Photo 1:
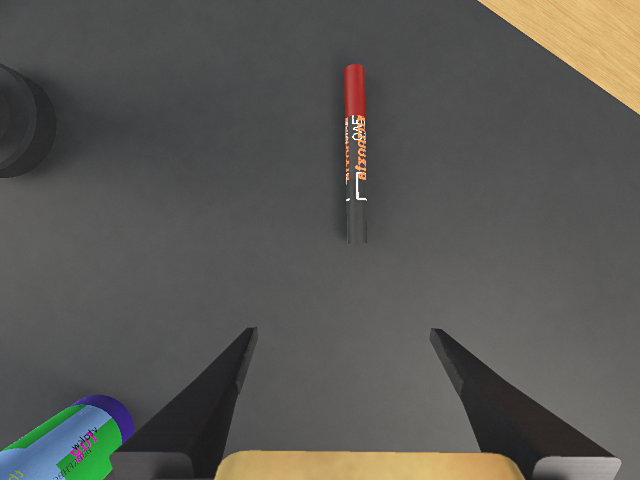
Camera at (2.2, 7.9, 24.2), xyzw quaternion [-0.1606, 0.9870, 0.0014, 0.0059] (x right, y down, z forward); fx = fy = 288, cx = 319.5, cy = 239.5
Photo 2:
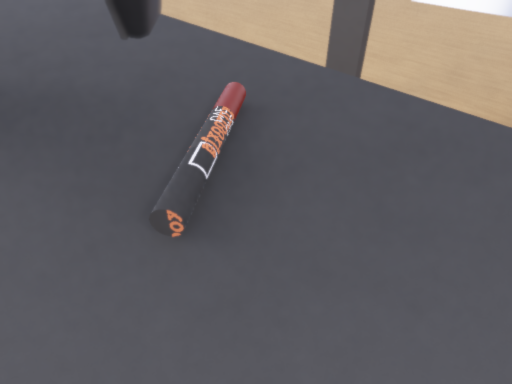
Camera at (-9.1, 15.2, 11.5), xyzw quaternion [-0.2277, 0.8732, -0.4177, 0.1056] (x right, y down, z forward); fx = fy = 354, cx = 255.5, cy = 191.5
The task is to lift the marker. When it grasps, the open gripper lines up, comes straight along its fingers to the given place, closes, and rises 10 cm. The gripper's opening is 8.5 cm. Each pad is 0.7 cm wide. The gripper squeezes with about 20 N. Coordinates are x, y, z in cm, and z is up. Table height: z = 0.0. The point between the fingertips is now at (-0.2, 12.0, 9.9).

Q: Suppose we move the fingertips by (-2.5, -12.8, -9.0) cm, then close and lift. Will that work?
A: No.

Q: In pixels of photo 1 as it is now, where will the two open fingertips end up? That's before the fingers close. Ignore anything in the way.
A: (362, 156) and (468, 156)

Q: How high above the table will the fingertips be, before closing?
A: 0.9 cm

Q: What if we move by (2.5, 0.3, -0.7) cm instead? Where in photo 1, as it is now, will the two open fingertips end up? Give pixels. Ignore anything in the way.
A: (213, 317) and (376, 318)

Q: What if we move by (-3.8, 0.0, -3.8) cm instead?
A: (329, 332) and (465, 333)
